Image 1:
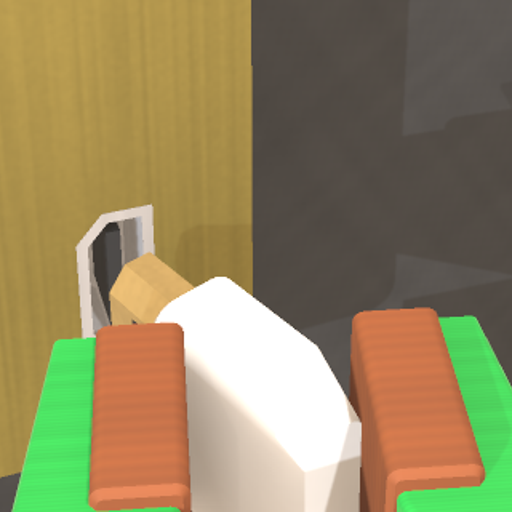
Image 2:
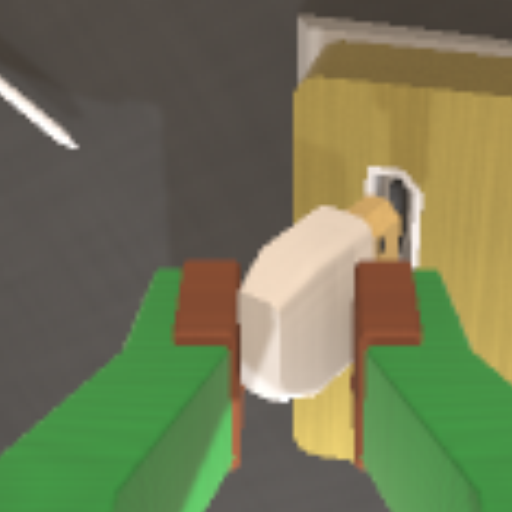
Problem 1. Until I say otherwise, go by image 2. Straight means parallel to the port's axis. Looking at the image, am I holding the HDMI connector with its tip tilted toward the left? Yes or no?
No

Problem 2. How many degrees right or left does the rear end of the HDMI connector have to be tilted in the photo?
21° right.

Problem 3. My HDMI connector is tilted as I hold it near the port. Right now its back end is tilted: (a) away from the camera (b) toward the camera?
a

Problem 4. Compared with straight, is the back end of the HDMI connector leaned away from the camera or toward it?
Away from the camera
